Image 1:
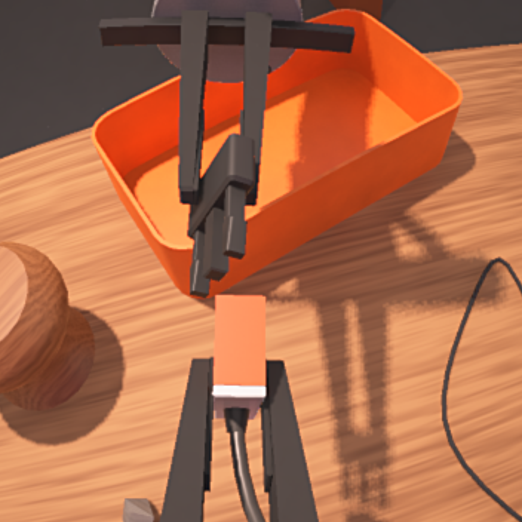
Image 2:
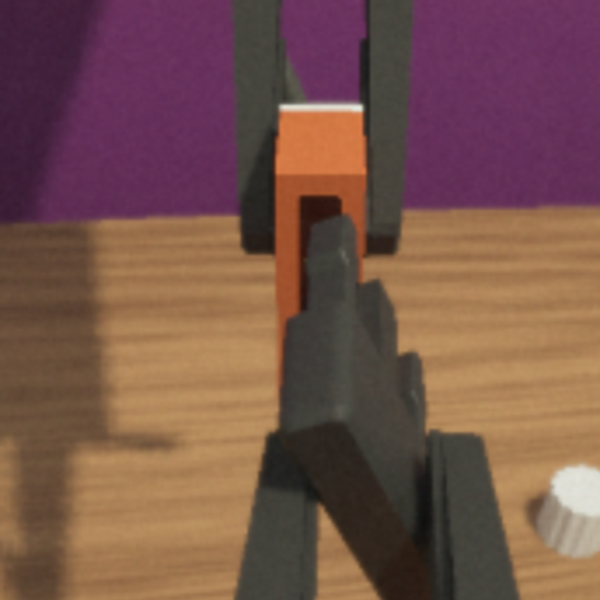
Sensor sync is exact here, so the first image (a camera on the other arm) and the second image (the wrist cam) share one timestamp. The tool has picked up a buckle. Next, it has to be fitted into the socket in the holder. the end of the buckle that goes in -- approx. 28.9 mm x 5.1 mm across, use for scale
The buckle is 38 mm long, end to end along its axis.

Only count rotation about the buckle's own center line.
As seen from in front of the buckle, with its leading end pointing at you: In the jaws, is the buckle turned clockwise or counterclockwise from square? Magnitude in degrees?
clockwise, 23°
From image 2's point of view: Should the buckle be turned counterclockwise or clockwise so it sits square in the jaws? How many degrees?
clockwise, 23°
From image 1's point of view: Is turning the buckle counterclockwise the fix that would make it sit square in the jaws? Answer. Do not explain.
yes
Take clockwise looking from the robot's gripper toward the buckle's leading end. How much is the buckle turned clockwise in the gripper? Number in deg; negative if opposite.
-23
